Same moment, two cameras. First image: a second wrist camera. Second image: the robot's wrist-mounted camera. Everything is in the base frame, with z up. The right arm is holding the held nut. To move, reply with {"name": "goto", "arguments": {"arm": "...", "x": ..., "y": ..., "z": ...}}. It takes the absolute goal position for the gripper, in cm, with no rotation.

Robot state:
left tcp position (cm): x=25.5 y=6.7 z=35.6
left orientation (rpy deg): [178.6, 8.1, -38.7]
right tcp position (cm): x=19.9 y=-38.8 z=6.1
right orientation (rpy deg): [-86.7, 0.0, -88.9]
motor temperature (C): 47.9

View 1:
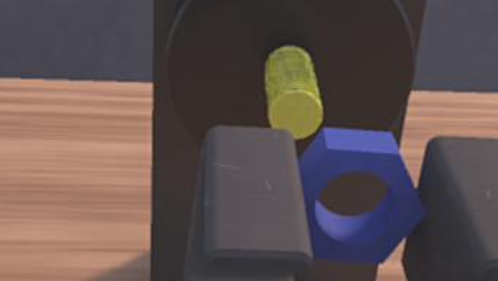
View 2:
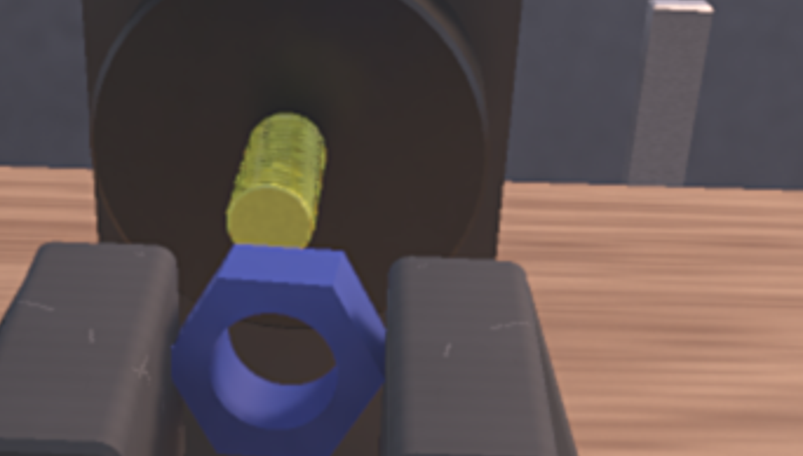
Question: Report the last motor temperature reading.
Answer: 47.9 C
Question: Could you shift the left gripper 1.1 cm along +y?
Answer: {"name": "goto", "arguments": {"arm": "left", "x": 25.5, "y": 7.8, "z": 35.6}}
